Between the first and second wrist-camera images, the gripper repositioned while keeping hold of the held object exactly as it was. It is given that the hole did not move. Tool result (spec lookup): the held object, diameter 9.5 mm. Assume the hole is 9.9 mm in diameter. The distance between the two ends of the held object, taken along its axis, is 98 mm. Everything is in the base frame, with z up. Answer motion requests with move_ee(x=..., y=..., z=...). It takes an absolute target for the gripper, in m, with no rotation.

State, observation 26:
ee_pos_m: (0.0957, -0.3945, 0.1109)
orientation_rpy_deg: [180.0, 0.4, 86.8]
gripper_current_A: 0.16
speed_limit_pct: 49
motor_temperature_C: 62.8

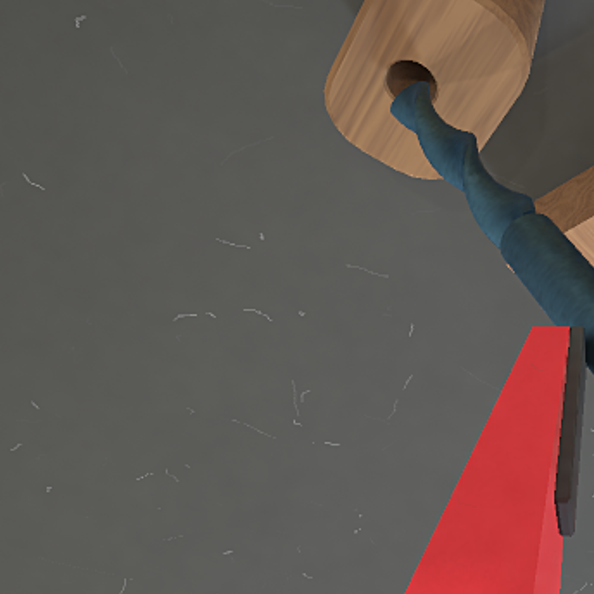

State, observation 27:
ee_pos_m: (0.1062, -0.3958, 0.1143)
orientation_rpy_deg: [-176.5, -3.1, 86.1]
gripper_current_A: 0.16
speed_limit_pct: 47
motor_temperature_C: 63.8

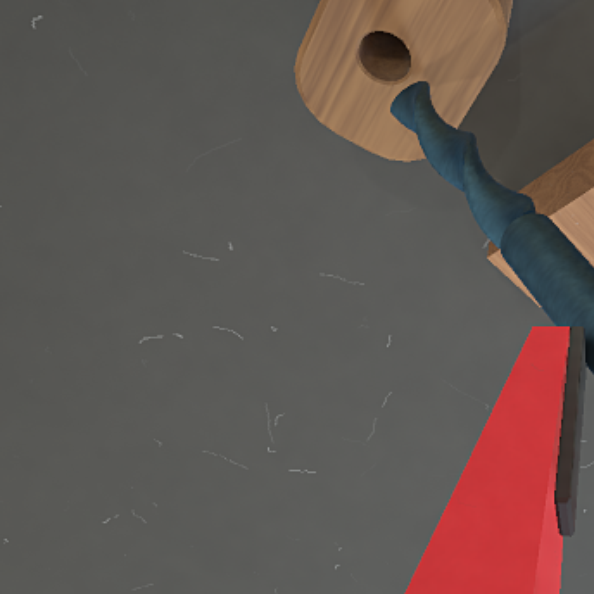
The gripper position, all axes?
(0.1062, -0.3958, 0.1143)
